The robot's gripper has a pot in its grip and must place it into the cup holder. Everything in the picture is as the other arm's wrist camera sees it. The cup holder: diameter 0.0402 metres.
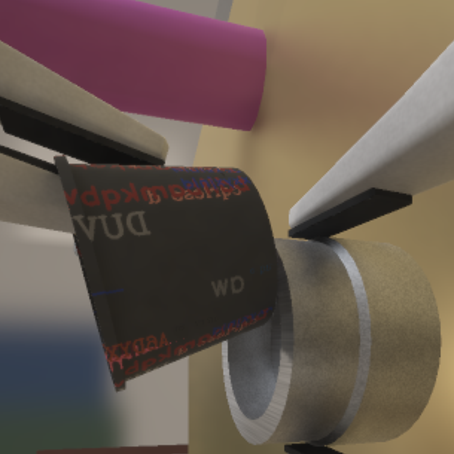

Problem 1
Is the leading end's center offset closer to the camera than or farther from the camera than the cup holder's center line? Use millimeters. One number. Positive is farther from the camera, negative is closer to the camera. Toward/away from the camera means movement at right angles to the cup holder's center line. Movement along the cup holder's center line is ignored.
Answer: -4.8

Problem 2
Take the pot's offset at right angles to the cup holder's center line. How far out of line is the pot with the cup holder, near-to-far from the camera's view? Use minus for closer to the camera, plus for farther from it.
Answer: -4.8 mm

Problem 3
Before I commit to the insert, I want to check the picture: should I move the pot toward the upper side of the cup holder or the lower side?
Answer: Move it toward the lower side in the picture.

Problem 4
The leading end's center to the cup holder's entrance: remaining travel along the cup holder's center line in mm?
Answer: 5.0 mm

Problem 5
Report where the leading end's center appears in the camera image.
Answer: (241, 251)

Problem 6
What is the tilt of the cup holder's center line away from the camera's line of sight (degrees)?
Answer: 70

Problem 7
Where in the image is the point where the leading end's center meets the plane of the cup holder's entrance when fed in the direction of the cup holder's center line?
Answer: (260, 252)

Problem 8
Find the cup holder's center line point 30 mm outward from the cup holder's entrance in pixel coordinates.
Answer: (128, 338)

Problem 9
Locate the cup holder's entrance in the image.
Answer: (249, 340)

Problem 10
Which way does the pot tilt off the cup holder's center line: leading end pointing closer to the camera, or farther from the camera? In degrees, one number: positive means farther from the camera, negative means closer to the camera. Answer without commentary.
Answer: 3

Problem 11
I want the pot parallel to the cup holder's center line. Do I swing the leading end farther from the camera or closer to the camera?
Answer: Closer

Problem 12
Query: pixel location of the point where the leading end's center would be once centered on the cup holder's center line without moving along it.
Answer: (231, 340)

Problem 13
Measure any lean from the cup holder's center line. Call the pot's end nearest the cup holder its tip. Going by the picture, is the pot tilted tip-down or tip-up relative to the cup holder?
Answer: tip-up
